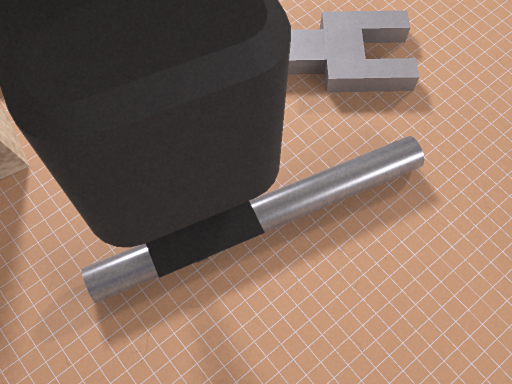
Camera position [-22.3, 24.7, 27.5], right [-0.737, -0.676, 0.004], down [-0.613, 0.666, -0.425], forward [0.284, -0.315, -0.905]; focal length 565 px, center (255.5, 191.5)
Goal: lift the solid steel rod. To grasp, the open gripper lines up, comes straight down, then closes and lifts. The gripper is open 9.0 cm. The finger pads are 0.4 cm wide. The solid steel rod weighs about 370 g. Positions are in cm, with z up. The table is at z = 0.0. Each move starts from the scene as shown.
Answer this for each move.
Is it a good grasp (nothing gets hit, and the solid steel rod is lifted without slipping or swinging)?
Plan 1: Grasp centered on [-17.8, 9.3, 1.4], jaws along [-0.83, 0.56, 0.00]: No.
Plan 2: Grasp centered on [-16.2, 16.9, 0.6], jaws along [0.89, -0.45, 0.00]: Yes.
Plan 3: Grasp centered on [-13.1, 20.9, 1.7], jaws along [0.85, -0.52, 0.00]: No.
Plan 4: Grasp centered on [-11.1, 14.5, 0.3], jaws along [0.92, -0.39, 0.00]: No.
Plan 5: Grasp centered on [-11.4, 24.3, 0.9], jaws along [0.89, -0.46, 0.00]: No.
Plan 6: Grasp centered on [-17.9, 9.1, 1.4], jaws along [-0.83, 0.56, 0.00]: No.
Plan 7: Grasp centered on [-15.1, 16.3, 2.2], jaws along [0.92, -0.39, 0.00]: No.
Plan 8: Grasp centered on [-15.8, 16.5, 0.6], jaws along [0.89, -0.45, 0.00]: Yes.
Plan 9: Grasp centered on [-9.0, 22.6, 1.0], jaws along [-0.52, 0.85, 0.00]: No.
